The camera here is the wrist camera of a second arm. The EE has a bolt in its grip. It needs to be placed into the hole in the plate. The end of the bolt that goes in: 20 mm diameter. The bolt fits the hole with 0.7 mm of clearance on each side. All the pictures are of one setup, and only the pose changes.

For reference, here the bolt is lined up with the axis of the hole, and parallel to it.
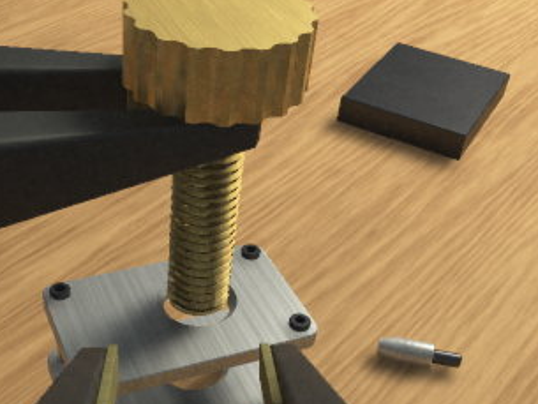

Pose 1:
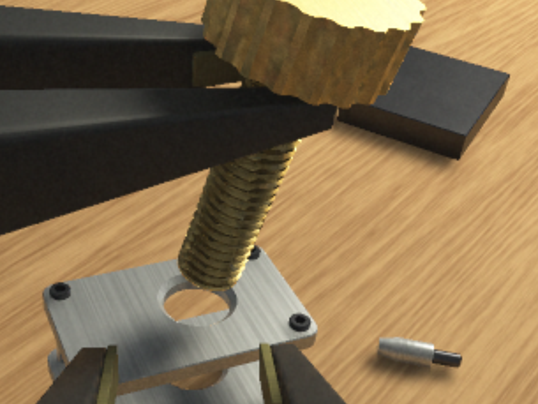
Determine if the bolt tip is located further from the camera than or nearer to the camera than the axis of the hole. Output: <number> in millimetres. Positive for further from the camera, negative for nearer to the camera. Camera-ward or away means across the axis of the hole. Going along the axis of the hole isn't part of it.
-5.2

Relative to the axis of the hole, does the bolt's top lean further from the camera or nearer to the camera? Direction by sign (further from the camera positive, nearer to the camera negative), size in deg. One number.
-2

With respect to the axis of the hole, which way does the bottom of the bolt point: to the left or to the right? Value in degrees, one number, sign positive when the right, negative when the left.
-13
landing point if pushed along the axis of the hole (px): x=204, y=310

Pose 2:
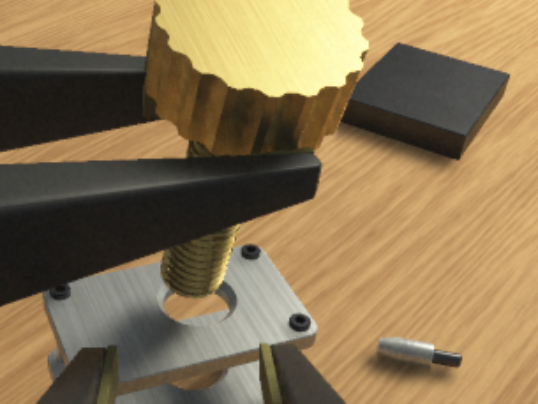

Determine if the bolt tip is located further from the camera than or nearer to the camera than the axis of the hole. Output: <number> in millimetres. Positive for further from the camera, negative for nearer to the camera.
-1.1

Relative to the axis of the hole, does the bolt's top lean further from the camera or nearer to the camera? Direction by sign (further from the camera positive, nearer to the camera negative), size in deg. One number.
-13

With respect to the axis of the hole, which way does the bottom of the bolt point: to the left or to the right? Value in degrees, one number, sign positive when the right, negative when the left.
-7
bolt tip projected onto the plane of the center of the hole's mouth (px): x=189, y=300

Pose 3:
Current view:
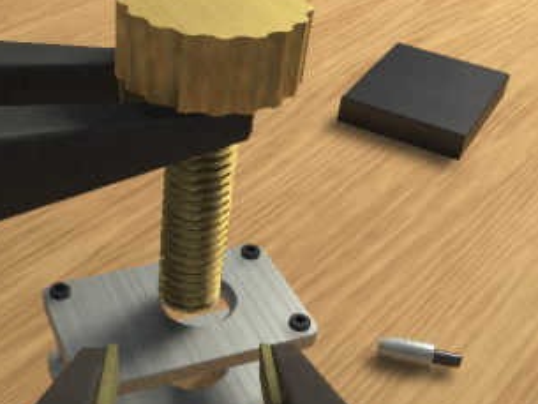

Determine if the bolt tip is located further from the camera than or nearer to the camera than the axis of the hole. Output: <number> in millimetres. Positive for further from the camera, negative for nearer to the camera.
-2.5

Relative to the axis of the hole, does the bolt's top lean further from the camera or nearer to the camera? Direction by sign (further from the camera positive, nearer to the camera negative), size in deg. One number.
1

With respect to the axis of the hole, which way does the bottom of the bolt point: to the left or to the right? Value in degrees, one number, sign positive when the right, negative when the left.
-1
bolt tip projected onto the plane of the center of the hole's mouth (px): x=187, y=303

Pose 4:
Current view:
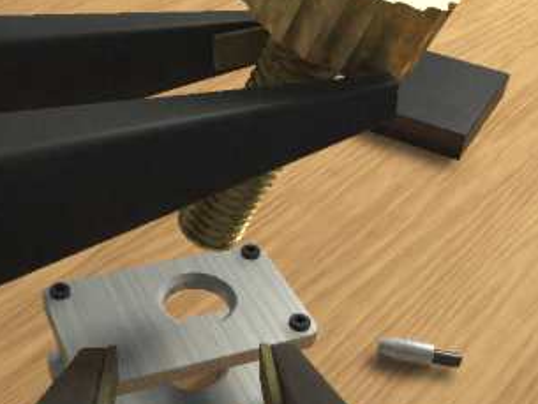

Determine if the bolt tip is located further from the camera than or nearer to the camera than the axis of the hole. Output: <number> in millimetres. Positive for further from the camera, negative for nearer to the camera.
1.6

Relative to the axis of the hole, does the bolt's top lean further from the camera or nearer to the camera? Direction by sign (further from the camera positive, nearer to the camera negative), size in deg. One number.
-6

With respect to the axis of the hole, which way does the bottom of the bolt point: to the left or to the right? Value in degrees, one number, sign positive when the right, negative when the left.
-19
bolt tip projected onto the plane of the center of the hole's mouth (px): x=201, y=295

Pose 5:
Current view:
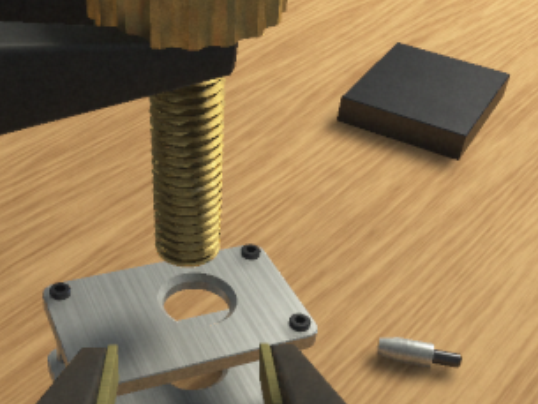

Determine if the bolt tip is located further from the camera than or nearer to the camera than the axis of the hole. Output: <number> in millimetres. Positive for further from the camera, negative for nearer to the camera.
-1.8

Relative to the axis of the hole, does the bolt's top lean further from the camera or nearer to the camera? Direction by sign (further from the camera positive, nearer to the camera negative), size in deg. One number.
-1

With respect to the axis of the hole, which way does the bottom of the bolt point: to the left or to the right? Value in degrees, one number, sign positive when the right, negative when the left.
3
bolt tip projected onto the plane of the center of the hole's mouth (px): x=184, y=301

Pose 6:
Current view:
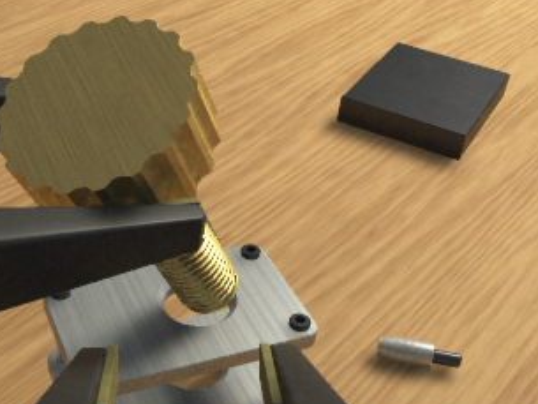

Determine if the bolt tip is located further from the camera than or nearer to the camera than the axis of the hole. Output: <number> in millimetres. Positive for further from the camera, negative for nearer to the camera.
0.8

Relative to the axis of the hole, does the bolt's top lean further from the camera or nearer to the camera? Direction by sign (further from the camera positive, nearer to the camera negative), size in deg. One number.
-24

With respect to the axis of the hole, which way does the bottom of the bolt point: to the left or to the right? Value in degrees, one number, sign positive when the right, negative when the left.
18
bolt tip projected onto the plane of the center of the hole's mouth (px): x=207, y=297

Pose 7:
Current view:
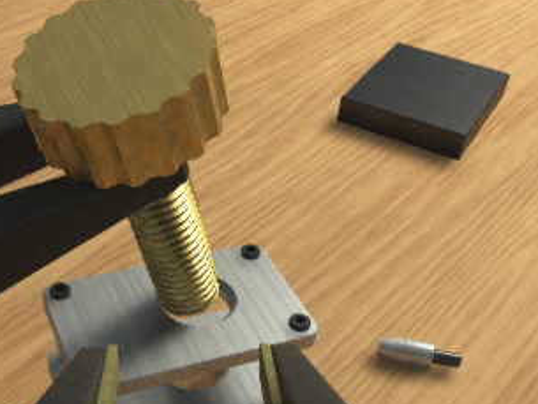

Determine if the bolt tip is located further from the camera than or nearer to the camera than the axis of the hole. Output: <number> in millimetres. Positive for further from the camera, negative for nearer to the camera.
-0.9

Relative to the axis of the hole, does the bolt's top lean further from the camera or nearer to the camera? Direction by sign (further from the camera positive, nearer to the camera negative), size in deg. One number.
-14

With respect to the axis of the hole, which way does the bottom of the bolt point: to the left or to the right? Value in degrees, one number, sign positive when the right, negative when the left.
13
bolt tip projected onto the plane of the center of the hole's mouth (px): x=188, y=299
